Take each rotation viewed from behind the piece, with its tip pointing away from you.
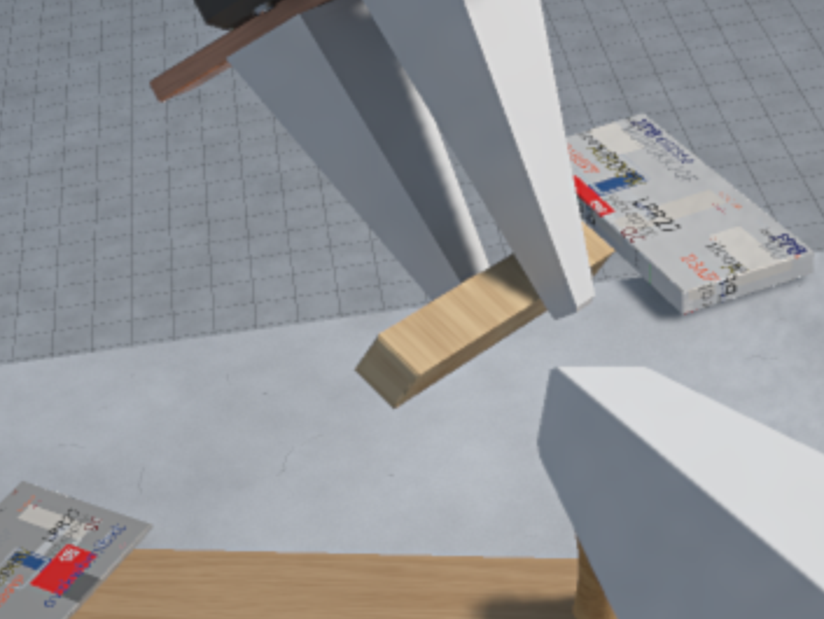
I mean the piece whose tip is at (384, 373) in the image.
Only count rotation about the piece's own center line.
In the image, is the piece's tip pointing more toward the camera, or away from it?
toward

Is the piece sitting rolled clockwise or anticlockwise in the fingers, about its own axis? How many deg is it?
clockwise, 26°

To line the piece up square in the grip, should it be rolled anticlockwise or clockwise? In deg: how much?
anticlockwise, 26°
